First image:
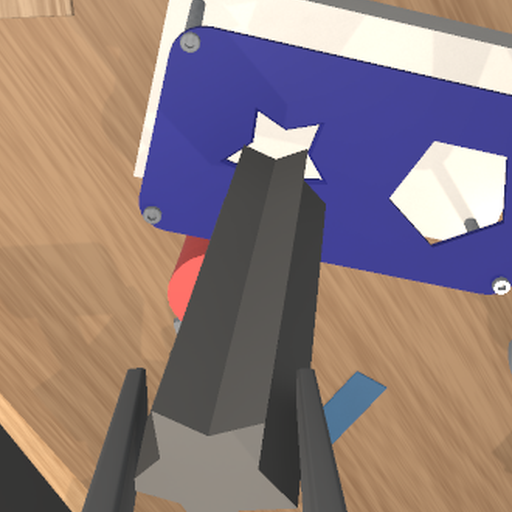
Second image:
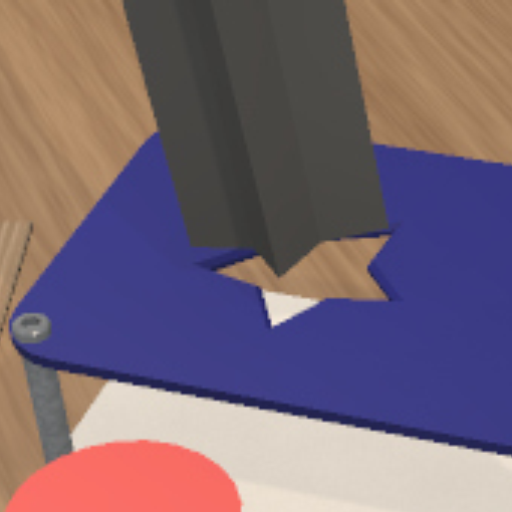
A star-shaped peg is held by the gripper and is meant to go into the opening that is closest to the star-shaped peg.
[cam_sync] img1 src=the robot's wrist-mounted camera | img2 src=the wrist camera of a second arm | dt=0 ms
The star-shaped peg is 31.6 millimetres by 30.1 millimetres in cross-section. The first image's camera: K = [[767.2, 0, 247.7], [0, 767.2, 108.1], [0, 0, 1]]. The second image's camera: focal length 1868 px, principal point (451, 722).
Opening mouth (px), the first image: (278, 157)
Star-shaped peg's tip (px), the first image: (275, 186)
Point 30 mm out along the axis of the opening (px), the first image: (282, 206)
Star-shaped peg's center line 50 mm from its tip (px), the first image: (254, 278)
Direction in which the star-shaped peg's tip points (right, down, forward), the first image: [0.14, -0.37, 0.92]
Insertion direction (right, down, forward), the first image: [0.00, -0.40, 0.91]
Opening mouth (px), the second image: (309, 262)
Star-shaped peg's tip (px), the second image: (293, 220)
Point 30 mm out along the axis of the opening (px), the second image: (295, 93)
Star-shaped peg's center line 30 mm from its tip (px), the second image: (250, 38)
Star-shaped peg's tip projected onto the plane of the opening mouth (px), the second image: (298, 277)
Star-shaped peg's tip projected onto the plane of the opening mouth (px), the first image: (274, 169)
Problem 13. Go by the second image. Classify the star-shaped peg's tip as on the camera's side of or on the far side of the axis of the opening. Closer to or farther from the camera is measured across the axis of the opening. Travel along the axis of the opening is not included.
Camera's side
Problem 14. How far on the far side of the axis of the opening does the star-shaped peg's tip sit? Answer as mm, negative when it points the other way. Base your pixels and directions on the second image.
-4.1
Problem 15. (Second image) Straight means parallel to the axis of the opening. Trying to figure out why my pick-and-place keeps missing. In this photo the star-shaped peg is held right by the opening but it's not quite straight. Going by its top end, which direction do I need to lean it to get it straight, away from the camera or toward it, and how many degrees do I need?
Toward the camera, 3.3°
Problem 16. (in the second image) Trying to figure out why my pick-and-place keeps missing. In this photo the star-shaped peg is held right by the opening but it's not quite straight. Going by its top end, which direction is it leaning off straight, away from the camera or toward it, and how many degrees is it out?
Away from the camera, 3.3°
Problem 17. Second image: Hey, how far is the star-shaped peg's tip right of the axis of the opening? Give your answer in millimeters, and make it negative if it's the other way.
-2.0
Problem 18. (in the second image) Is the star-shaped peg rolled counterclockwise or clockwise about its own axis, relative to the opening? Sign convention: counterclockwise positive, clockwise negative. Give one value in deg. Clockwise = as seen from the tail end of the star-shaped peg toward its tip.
+13.4
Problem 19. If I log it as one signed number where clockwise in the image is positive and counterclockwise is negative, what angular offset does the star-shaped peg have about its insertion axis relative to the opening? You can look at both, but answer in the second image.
-13.4°
